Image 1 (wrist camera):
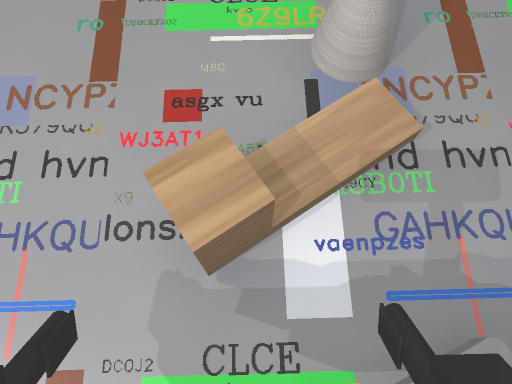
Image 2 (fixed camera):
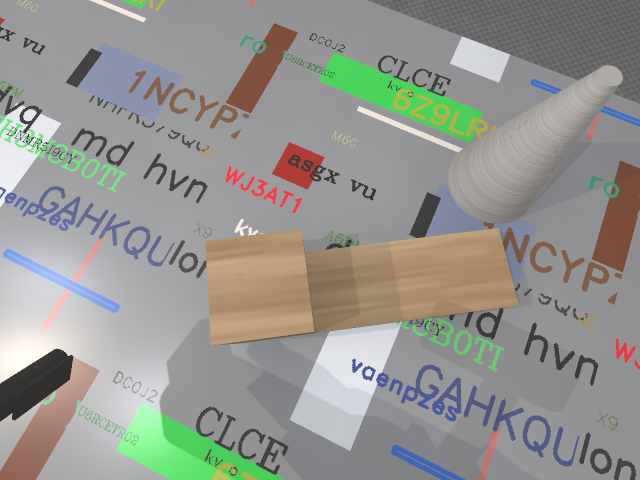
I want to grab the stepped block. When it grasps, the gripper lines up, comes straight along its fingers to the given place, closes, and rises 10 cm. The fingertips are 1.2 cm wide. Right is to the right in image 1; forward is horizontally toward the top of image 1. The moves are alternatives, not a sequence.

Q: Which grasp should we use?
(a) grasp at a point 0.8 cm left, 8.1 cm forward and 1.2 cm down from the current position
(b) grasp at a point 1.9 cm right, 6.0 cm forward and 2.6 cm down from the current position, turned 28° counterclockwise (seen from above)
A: (b)

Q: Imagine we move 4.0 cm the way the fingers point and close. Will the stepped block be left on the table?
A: Yes

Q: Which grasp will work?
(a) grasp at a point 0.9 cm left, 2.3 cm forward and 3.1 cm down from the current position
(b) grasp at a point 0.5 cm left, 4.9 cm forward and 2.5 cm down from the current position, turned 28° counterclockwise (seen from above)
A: (b)

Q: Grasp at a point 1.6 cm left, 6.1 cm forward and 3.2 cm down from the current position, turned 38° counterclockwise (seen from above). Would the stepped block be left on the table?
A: No.

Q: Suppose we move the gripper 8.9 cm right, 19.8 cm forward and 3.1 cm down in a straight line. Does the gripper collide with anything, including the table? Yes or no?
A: Yes

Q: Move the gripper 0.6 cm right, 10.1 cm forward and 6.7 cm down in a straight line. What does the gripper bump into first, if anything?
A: The stepped block
